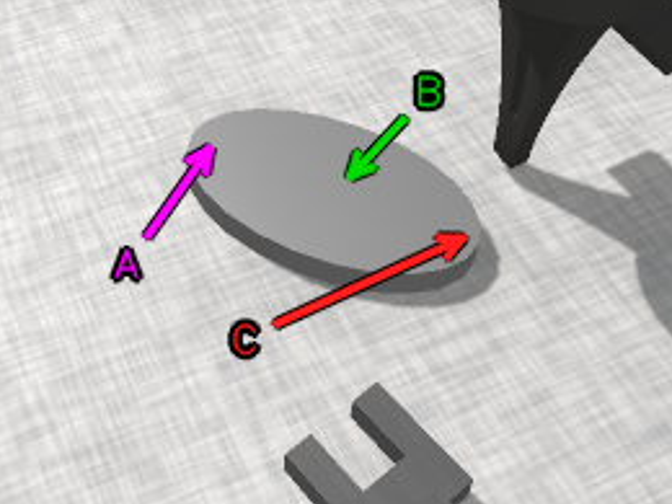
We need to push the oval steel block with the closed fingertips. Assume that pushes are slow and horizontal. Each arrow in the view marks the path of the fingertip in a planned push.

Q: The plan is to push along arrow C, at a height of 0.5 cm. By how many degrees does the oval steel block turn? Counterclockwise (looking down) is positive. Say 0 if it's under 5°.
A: 24
